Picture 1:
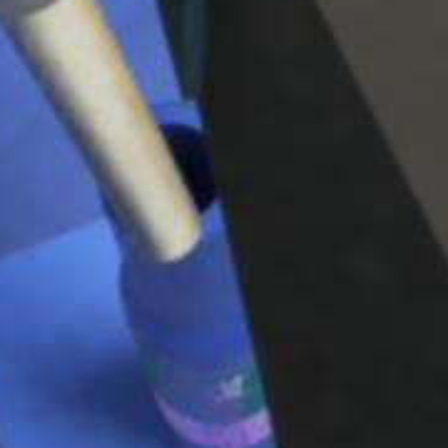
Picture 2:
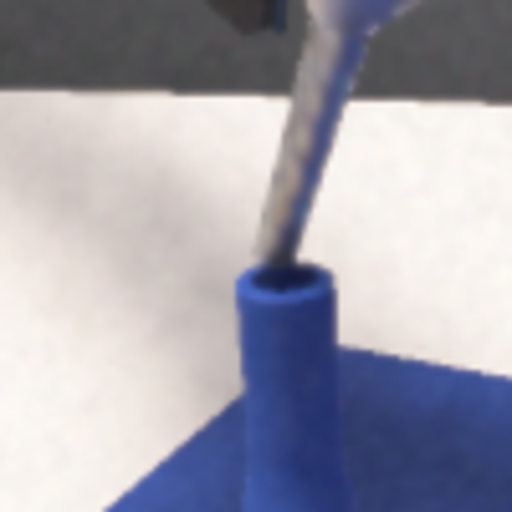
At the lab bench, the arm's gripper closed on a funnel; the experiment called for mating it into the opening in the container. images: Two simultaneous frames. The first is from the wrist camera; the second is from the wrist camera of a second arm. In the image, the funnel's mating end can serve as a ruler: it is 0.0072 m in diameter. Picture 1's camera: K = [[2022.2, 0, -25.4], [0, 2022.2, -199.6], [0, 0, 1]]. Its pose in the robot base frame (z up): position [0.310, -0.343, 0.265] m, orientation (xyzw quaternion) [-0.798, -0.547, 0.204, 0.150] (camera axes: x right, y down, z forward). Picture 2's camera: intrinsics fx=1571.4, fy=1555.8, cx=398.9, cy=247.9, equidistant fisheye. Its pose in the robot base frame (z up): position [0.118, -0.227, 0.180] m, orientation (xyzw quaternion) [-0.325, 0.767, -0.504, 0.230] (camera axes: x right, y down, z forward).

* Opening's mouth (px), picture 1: [171, 172]
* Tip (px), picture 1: [167, 230]
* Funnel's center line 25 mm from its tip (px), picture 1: [69, 49]
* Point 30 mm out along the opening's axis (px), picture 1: [138, 43]
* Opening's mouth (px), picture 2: [285, 278]
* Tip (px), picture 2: [274, 255]
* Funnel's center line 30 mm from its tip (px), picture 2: [334, 50]
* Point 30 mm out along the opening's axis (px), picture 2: [272, 45]
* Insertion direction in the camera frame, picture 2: [0.03, 0.92, 0.39]
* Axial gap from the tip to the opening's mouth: 1.1 mm
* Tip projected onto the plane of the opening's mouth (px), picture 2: [274, 263]
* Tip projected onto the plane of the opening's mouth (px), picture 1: [168, 234]
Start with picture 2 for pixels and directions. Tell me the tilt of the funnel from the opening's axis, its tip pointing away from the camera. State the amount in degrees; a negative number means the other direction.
+12
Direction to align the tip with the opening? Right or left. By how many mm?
Right, 1.2 mm
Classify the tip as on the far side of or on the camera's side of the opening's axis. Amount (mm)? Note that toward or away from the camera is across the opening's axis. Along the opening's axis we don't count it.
Far side, 5.0 mm
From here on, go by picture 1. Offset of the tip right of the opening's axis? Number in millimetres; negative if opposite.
-1.5
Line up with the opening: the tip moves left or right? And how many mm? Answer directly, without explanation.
Right, 1.5 mm
